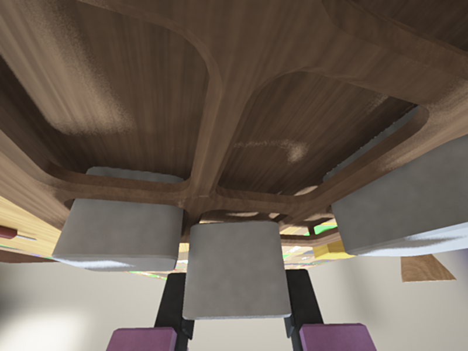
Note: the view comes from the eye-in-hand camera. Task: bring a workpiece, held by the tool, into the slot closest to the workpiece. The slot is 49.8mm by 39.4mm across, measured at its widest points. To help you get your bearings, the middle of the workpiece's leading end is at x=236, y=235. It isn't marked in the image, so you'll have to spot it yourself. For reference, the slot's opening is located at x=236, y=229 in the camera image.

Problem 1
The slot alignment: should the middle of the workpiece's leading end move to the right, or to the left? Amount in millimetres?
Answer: Right, 0.2 mm

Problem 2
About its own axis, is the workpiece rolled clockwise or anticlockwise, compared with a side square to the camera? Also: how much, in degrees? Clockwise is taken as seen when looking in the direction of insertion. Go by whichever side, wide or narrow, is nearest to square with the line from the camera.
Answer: Anticlockwise, 2 degrees

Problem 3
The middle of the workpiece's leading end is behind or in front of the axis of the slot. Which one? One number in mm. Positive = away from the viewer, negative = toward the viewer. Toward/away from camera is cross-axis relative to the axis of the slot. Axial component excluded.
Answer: -0.1

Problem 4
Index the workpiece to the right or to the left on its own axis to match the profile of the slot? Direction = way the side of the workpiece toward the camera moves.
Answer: Right

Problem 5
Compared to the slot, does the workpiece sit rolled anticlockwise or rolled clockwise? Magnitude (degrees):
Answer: Anticlockwise, 20 degrees

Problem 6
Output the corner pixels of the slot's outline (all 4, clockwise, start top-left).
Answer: x=207, y=209, x=294, y=216, x=253, y=241, x=193, y=239

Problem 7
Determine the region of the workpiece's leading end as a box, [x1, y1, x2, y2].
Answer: [189, 219, 278, 246]

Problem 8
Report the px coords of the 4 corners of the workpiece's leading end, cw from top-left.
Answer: x=189, y=223, x=278, y=219, x=267, y=244, x=208, y=246

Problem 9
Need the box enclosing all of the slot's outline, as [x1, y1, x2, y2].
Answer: [193, 209, 294, 241]

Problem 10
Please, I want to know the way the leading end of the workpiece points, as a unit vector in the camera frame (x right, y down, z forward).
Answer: [-0.02, -0.86, 0.51]

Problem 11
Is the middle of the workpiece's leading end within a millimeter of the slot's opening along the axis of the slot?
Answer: No

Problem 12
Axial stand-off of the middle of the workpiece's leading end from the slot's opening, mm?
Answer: 3.2 mm

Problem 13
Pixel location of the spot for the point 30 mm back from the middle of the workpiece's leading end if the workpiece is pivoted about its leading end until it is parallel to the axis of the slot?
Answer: x=238, y=305

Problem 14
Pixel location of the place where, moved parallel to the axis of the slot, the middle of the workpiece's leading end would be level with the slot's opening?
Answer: x=236, y=229

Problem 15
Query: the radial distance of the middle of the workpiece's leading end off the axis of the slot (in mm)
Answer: 0.2 mm
